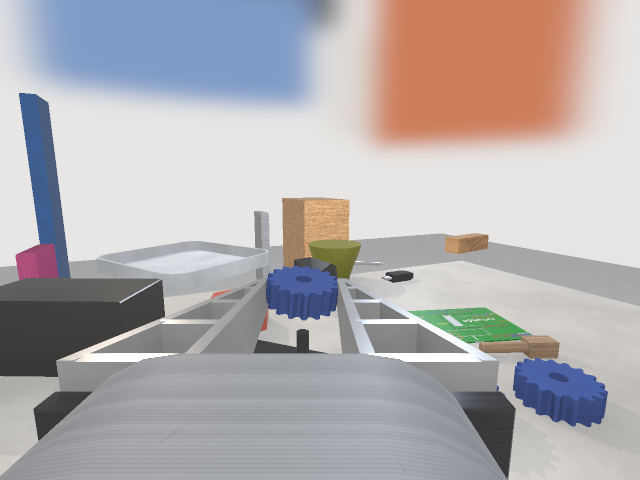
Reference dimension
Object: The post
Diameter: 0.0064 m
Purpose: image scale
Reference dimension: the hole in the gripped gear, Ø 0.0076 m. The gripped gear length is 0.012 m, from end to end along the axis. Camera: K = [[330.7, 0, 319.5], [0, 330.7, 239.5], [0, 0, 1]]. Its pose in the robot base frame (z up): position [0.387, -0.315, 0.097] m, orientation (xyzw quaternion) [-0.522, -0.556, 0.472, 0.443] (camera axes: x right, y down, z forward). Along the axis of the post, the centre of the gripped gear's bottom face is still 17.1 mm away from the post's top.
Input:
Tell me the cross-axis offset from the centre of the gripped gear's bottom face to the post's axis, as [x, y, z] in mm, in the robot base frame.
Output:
[-4.6, -0.1, 0.0]

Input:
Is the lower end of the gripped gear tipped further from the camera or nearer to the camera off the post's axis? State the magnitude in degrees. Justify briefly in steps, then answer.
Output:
Lower end at [301, 301]
10 mm back along its center line: [303, 282]
If it were straight, that would be at [301, 281]
The difference has a component of 0.8 px nearer to the camera
At about 0.61 px/mm, that's 0.8 / 0.61 = 1.3 mm
Its top leans asin(1.3 / 10) = 7° that way, so its lower end points further from the camera
Answer: 7° further

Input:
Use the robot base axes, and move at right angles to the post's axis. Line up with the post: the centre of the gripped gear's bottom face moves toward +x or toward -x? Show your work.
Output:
Move to the right ≈ 0.5 mm, along [-0.12, 0.99, 0.00]
Move further from the camera ≈ 4.6 mm, along [-0.99, -0.12, 0.00]
x: 0.5 × -0.12 + 4.6 × -0.99 = -4.6 mm
Answer: -x

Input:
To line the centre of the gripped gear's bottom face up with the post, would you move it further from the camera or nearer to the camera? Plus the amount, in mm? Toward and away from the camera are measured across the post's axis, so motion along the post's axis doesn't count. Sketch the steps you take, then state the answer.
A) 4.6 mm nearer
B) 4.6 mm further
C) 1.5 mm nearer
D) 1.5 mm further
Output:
Lower end at [301, 301], post at [302, 331]
Gap along the axis ≈ 17.1 mm
Pushed straight on, it lands at [301, 335]
Its miss has a component of 4.1 px nearer to the camera
Scale that way ≈ 0.9 px/mm
Offset = 4.1 / 0.9 = 4.6 mm
Answer: B

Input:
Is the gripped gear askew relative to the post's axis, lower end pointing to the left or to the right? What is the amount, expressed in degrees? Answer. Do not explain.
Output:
6° left

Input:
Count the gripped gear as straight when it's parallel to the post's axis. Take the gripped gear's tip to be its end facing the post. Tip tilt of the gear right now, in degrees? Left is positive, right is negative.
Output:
+6°

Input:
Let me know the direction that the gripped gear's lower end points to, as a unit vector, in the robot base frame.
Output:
[-0.12, -0.12, -0.99]

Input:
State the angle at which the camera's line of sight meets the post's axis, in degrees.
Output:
65

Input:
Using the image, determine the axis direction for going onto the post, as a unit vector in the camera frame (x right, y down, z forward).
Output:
[0.00, 0.99, 0.16]

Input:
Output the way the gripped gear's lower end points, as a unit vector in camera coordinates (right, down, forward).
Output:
[-0.11, 0.95, 0.28]

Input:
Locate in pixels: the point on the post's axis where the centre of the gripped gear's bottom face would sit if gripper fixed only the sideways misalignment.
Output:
[302, 298]
